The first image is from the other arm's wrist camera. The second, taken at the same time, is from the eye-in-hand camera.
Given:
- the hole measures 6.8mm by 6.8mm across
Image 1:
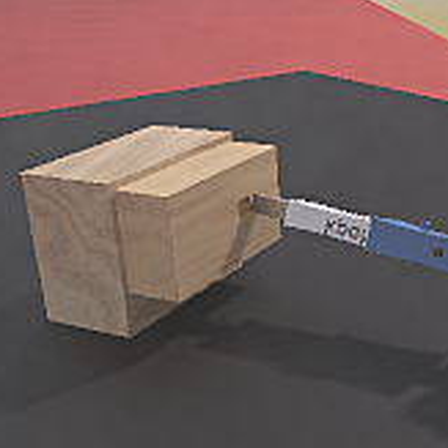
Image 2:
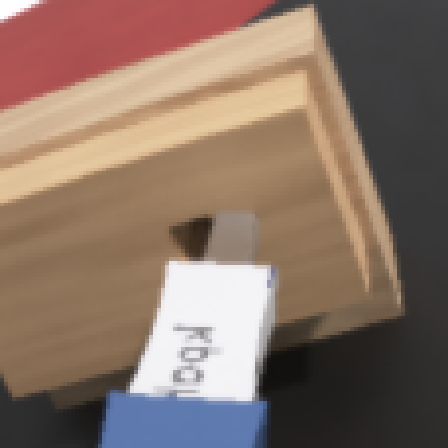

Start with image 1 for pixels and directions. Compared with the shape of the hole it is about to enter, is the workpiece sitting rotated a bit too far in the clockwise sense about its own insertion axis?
Yes

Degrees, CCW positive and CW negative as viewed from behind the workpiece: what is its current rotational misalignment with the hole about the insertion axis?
-20°

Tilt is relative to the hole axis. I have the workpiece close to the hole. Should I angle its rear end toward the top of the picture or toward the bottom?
Top

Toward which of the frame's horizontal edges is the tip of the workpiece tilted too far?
Toward the top edge

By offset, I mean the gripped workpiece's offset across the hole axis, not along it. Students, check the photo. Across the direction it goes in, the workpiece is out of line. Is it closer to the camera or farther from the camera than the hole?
Farther

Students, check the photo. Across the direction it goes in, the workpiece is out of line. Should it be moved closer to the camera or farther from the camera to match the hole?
Closer

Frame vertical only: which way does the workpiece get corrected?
Toward the bottom

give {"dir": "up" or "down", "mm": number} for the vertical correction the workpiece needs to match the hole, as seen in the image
{"dir": "down", "mm": 2.4}

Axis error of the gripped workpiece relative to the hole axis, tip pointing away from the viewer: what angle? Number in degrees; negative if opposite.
+3

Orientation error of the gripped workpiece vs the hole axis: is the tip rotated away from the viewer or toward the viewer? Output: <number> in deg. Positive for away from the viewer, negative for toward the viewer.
+3

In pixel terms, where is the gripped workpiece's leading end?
[256, 202]

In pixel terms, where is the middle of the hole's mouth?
[244, 208]

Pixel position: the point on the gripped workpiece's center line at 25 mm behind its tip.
[321, 219]

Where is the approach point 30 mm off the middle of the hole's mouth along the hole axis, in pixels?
[328, 219]

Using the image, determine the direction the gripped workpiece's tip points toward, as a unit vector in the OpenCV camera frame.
[-0.84, -0.28, 0.47]

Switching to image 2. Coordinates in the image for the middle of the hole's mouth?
[197, 241]

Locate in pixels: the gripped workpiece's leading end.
[236, 229]

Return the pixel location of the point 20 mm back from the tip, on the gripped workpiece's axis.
[219, 304]

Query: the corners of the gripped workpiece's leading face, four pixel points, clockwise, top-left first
[215, 210], [257, 212], [257, 248], [216, 246]

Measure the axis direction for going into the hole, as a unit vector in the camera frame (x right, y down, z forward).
[0.07, -0.47, 0.88]

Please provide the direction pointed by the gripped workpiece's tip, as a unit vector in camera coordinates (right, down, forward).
[0.13, -0.55, 0.82]

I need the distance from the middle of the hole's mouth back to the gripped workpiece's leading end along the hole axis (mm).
0.6 mm

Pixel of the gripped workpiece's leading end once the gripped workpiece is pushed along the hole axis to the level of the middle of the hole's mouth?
[237, 228]

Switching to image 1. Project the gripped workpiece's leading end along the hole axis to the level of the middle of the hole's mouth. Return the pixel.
[254, 202]

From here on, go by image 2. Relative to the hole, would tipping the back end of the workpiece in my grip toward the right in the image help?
Yes

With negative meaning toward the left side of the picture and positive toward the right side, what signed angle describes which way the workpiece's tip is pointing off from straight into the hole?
+2°
